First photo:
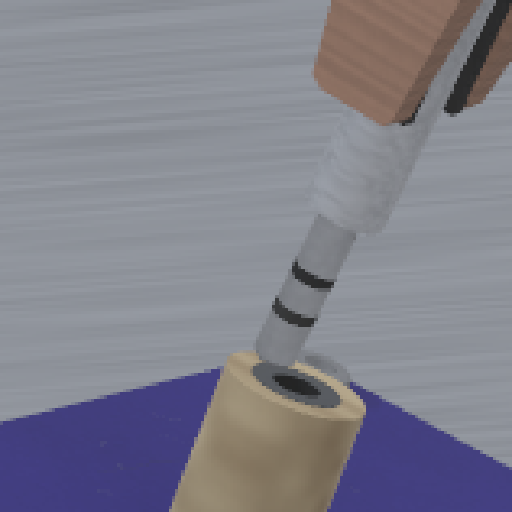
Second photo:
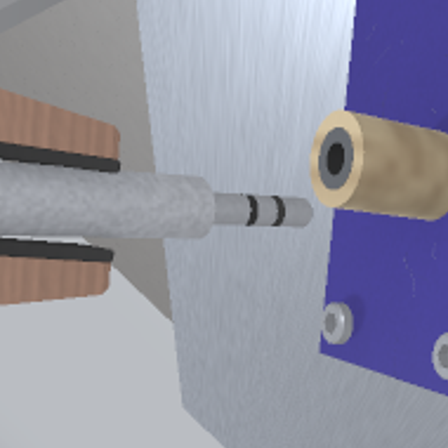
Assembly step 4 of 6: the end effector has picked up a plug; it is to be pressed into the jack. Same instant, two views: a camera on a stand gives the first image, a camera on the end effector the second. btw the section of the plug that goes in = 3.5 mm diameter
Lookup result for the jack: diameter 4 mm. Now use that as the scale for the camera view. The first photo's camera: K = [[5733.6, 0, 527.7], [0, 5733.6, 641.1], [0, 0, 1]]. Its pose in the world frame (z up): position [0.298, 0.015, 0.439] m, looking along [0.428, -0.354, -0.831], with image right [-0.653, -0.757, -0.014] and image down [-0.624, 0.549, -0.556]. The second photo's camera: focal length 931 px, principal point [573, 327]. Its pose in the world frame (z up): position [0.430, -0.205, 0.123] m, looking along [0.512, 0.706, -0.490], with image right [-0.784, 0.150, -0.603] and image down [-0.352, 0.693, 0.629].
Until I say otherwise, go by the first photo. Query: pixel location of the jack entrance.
[296, 385]
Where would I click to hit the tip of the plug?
[271, 359]
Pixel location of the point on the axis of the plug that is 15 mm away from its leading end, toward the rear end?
[349, 199]
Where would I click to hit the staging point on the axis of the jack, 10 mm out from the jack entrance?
[339, 273]
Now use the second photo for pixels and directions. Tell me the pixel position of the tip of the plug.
[306, 212]
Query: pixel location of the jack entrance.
[335, 158]
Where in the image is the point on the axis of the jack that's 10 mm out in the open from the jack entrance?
[259, 145]
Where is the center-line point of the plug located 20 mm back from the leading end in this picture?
[143, 205]
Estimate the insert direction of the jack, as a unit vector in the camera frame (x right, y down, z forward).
[0.68, 0.02, 0.73]
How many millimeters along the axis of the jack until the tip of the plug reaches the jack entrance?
3.4 mm
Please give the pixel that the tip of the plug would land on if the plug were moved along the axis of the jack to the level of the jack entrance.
[330, 215]
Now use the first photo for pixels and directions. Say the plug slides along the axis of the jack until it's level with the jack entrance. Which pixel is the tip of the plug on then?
[257, 397]
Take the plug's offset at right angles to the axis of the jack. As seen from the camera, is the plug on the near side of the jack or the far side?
near
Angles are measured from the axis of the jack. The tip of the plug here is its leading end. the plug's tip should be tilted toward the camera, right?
yes
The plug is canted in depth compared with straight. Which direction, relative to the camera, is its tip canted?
Away from the camera
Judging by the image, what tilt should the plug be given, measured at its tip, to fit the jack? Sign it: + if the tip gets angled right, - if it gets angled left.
5°
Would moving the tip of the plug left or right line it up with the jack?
right
